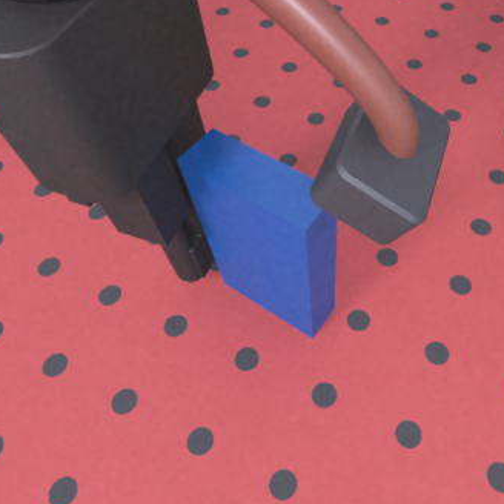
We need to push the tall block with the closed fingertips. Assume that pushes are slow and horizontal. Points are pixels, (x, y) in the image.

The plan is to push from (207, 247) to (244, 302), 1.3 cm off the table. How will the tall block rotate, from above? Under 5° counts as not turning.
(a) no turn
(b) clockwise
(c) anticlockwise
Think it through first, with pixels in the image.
In the image, it goes mostly down.
The center of mass is at (269, 247). Projected to the push's height, it's at (276, 286).
The push's line passes left of the center of mass.
Pushing down, left of the center of mass, turns it counterclockwise.
Answer: c
